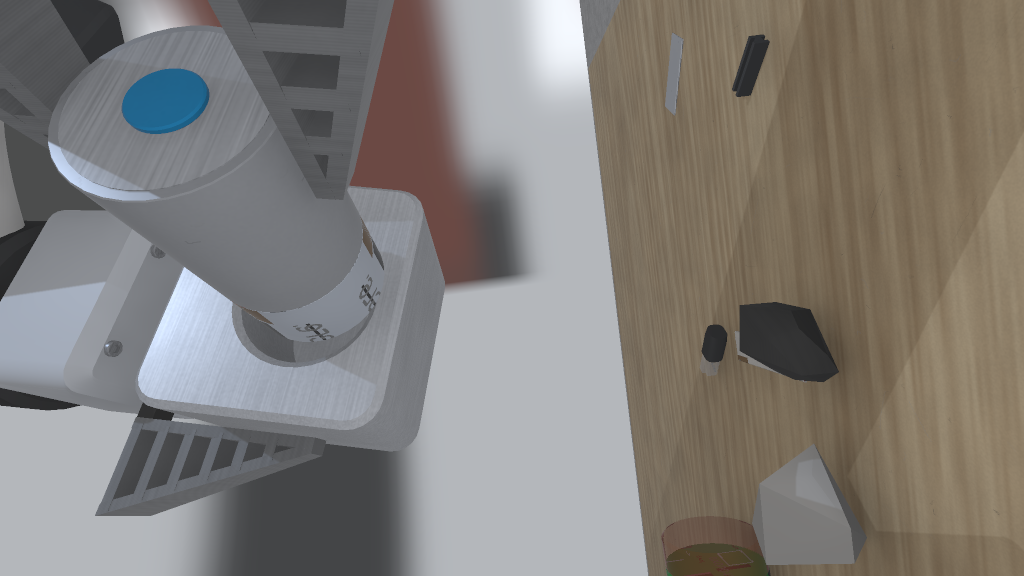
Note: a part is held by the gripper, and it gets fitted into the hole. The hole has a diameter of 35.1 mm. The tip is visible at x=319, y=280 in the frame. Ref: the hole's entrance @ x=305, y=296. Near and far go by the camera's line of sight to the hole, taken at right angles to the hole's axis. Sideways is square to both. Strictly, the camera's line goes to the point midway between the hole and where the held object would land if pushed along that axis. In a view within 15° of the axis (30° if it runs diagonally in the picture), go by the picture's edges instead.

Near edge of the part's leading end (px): x=359, y=323
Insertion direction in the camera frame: [0.00, 0.42, 0.91]
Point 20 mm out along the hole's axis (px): x=272, y=263
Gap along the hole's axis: 0.007 m
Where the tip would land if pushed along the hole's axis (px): x=329, y=291
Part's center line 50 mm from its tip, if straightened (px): x=211, y=153
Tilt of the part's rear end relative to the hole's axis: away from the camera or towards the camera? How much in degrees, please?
0 degrees
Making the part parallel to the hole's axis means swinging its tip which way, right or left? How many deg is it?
0 degrees
